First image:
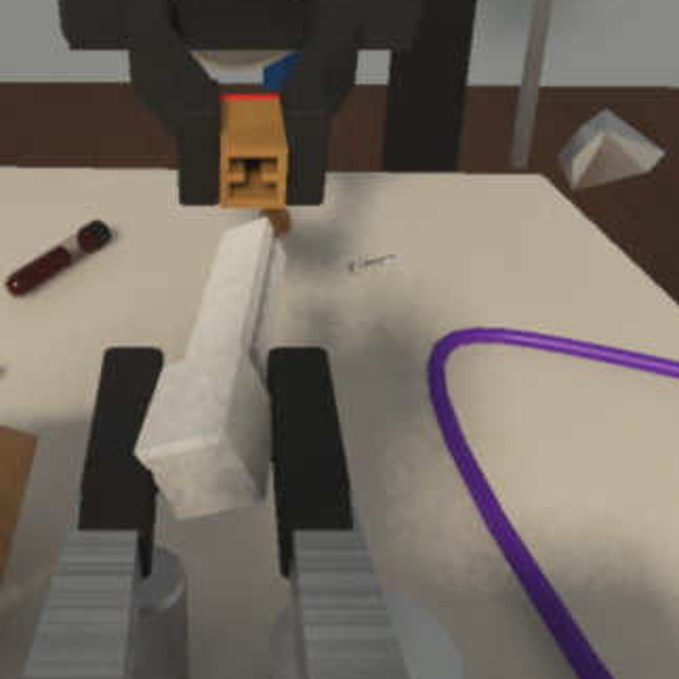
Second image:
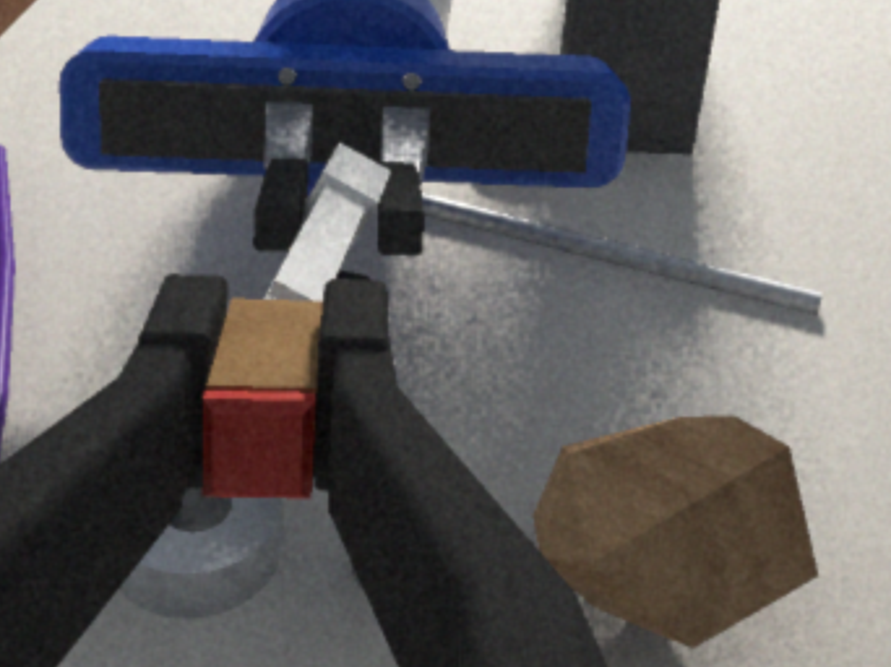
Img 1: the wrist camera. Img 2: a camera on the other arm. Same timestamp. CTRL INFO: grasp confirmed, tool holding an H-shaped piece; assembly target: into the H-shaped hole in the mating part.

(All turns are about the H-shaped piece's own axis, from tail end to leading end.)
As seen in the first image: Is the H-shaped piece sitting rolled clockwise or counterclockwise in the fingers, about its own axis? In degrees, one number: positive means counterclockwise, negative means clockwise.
26
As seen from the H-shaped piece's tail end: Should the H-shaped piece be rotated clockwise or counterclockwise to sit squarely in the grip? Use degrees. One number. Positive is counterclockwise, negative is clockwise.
-26
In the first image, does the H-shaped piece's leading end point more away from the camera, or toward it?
away
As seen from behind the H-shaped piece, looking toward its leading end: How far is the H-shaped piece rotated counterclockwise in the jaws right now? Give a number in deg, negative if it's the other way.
26
